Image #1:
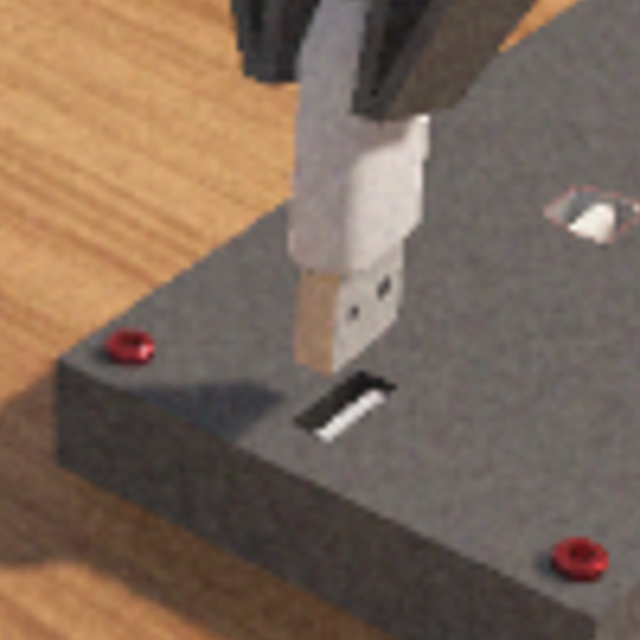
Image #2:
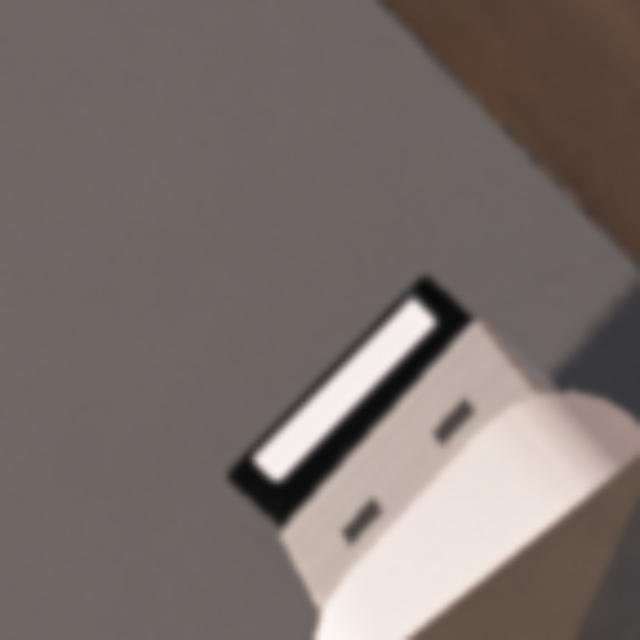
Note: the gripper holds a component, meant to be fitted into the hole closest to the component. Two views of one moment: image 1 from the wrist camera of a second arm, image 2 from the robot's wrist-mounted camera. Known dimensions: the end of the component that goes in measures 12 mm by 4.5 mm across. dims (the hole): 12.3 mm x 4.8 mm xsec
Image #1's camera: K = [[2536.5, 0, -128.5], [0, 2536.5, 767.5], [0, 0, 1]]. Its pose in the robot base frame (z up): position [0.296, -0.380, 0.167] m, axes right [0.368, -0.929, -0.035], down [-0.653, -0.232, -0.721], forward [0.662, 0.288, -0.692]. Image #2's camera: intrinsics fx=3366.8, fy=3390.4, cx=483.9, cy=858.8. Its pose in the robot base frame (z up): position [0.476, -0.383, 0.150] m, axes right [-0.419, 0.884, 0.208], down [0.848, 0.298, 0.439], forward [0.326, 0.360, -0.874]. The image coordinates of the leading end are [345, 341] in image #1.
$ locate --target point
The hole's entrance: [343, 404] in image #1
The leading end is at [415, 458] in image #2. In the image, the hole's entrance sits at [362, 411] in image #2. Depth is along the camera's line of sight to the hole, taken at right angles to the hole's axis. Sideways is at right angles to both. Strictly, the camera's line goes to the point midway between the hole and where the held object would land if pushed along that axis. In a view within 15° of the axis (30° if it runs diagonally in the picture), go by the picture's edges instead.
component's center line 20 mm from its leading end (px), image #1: [358, 164]
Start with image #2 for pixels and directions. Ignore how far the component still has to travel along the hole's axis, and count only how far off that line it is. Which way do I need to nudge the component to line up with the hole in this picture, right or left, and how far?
Left, 1.0 mm
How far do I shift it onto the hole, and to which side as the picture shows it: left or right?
1.0 mm to the left
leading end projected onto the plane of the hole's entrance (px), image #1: [338, 409]
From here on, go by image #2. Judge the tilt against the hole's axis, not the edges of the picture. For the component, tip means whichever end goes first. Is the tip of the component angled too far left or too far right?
Too far left
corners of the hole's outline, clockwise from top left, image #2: [425, 270], [502, 345], [300, 547], [221, 476]
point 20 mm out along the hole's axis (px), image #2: [455, 583]
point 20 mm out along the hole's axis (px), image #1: [363, 234]
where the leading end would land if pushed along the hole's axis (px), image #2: [379, 394]
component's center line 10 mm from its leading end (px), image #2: [474, 545]
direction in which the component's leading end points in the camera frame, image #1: [0.07, 0.72, 0.69]
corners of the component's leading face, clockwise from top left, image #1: [292, 362], [359, 306], [398, 320], [330, 378]
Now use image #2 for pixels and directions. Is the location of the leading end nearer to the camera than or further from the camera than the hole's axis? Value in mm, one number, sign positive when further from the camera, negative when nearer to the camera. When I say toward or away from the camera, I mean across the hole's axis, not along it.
-0.3
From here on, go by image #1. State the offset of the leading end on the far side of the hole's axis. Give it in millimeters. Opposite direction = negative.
-0.9
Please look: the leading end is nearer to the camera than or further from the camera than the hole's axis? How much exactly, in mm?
nearer, 0.9 mm
